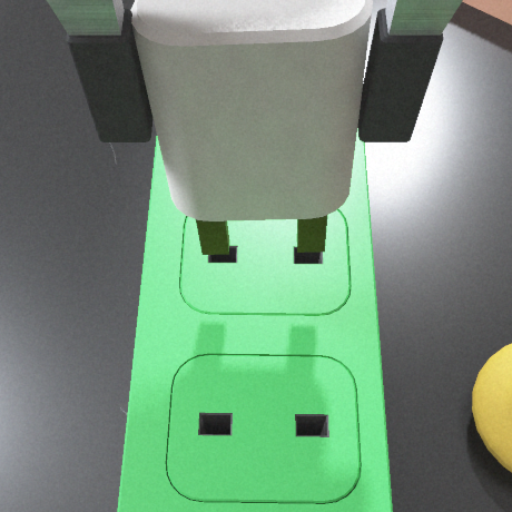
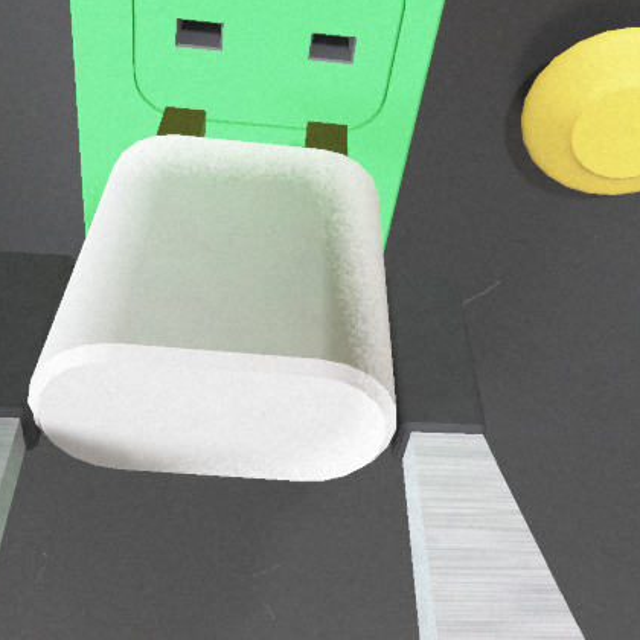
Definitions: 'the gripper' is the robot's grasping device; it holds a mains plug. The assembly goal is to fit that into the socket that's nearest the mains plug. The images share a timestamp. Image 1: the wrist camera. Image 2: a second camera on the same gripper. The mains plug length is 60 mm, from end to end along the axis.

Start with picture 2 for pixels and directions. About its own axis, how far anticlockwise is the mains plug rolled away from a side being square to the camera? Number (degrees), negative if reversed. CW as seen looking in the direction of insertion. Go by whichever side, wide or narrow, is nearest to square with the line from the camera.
3

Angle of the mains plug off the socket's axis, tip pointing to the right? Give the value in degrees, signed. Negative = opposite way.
2

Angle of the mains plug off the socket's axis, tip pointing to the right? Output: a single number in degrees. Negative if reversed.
2

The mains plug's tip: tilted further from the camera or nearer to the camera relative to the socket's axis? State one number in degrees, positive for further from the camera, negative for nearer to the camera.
6

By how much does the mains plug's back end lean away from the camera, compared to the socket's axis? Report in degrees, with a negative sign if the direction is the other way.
-6

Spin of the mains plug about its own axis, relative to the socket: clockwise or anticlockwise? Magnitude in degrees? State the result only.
anticlockwise, 1°

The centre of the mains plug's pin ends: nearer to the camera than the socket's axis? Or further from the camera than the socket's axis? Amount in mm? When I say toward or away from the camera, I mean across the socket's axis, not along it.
further, 7 mm

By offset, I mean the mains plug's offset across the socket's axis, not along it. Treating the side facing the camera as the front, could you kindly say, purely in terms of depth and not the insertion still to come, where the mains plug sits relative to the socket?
Behind it
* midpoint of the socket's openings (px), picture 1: [265, 254]
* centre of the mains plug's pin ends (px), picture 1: [263, 247]
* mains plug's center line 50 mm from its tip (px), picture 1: [253, 56]
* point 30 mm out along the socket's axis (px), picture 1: [267, 179]
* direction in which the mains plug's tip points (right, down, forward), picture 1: [0.04, 0.51, 0.86]
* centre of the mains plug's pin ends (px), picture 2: [256, 124]
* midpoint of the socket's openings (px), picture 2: [266, 41]
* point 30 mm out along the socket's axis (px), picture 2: [261, 153]
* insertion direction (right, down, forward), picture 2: [-0.05, -0.64, 0.76]
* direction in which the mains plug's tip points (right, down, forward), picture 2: [-0.02, -0.56, 0.83]
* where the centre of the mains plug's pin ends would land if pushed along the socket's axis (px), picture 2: [259, 76]
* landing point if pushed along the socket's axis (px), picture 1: [262, 277]
